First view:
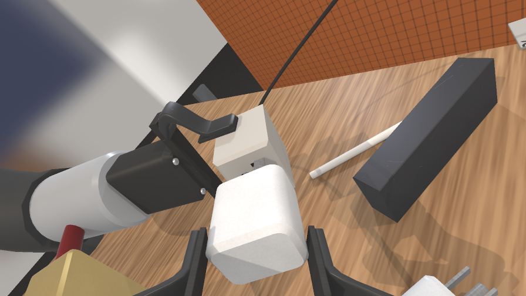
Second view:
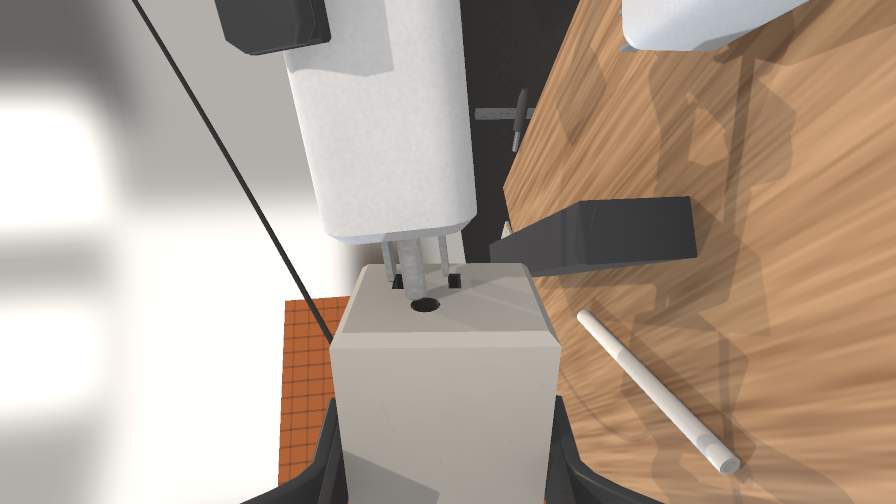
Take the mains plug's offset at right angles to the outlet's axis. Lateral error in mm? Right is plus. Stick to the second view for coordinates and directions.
-2 mm

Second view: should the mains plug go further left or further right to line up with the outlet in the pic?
further right

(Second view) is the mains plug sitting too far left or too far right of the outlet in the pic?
too far left

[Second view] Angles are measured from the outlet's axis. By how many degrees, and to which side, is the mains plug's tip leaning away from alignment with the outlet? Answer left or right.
6 degrees, right

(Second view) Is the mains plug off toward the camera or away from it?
away
